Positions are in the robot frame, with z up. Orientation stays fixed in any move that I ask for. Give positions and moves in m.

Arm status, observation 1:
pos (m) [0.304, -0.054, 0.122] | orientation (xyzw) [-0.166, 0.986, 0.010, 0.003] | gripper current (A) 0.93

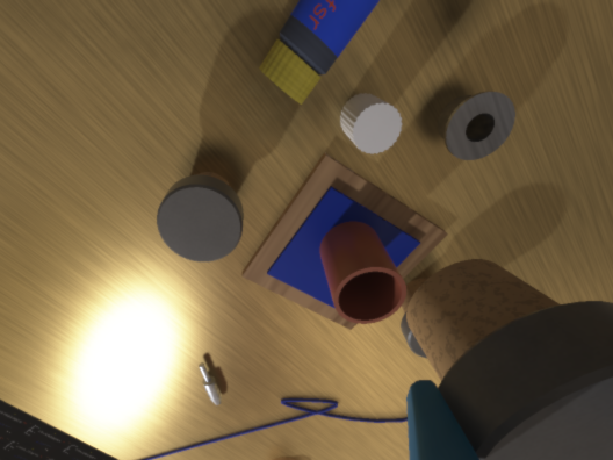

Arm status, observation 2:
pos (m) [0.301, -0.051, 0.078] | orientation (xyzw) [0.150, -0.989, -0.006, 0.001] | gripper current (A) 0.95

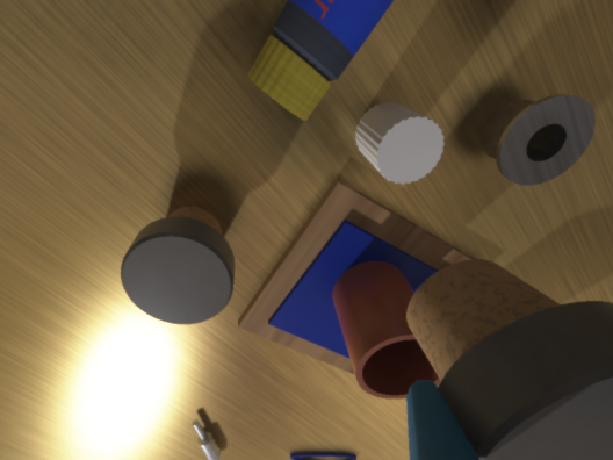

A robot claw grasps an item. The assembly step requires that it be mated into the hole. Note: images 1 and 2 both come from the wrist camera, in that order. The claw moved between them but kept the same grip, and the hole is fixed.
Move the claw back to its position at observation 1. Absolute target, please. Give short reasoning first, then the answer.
Now at [0.301, -0.051, 0.078]
Move by [0.003, -0.003, 0.044]
x: 0.301 + 0.003 = 0.304
y: -0.051 - 0.003 = -0.054
z: 0.078 + 0.044 = 0.122
=> [0.304, -0.054, 0.122]

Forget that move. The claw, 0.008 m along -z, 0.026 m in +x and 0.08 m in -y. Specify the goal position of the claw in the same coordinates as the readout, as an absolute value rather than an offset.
[0.327, -0.131, 0.070]

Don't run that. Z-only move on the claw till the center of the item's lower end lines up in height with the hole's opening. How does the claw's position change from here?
[0.000, 0.000, -0.013]

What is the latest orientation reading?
[0.150, -0.989, -0.006, 0.001]
